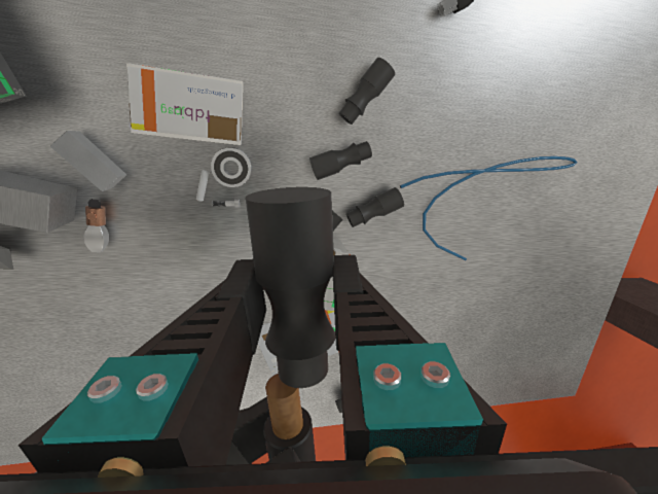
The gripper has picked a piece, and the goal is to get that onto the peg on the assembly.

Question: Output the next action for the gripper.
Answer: Swing the piece's tail end 5° towards the camera, pivoting on its leading end. Shift the piece 8 mm left and 1 mm towards the camera. Then slide it straight on.
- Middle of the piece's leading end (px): [303, 370]
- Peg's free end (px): [281, 384]
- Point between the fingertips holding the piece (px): [298, 284]
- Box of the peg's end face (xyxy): [265, 372, 298, 398]
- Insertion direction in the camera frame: [0.04, 0.90, 0.43]
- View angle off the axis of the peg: 42°
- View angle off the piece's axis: 49°
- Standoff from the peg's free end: 3 mm
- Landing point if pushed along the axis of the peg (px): [304, 377]
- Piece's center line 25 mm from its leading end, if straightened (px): [297, 311]
